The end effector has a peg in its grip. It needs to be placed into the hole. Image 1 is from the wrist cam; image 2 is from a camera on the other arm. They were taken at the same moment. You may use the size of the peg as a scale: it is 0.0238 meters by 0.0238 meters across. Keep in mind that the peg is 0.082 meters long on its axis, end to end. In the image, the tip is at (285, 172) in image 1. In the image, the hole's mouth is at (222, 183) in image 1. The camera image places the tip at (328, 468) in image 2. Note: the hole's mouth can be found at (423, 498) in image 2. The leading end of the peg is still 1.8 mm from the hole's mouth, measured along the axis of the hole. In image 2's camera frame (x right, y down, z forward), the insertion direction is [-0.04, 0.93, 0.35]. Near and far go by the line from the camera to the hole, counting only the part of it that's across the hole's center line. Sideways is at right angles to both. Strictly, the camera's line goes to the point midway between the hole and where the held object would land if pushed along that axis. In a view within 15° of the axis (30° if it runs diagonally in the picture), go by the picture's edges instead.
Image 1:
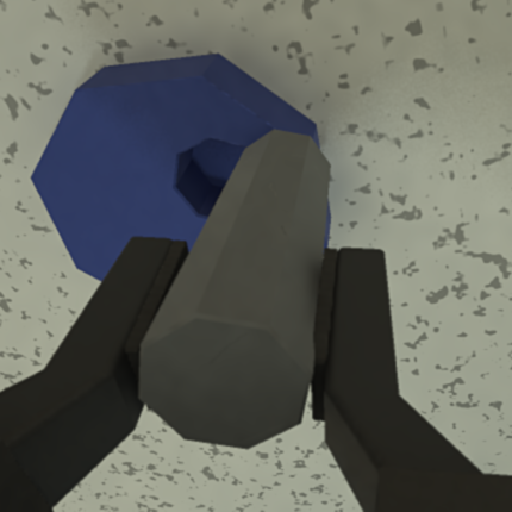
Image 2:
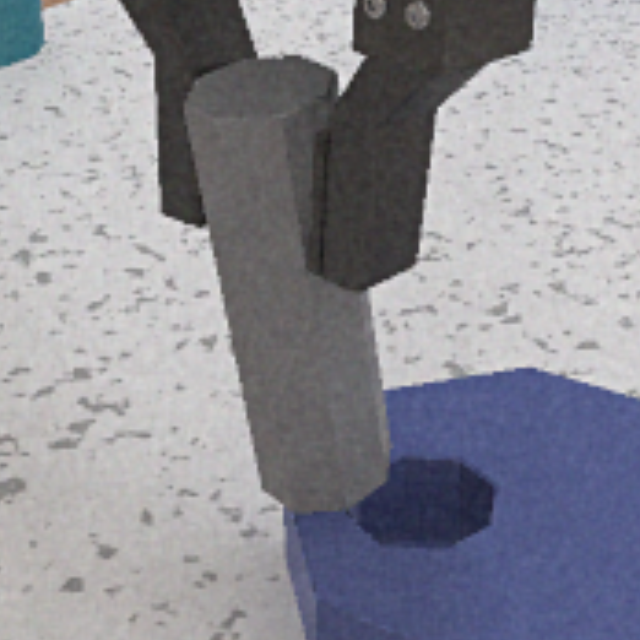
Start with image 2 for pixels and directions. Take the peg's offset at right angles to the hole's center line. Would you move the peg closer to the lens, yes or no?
Yes

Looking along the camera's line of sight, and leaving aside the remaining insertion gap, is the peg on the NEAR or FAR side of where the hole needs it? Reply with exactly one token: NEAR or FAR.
FAR

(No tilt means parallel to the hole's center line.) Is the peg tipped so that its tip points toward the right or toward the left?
Its tip points toward the right.

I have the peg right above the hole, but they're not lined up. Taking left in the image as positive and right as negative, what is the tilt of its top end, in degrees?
6°

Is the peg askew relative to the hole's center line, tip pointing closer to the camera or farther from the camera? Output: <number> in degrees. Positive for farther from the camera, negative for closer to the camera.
5

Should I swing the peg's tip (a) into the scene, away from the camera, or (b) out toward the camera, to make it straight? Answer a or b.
b

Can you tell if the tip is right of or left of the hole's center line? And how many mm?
Left, 18.0 mm

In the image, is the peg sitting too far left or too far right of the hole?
Left

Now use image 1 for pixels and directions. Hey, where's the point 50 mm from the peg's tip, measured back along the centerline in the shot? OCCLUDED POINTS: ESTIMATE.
(258, 267)

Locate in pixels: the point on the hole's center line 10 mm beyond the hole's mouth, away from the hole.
(213, 202)

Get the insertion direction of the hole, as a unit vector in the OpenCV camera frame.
[0.06, -0.56, 0.83]

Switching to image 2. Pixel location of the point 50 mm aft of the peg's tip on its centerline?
(289, 249)

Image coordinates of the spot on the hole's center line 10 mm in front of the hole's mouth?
(423, 454)

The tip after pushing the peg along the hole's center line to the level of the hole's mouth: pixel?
(328, 476)

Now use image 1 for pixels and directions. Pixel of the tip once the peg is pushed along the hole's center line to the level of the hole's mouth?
(286, 169)
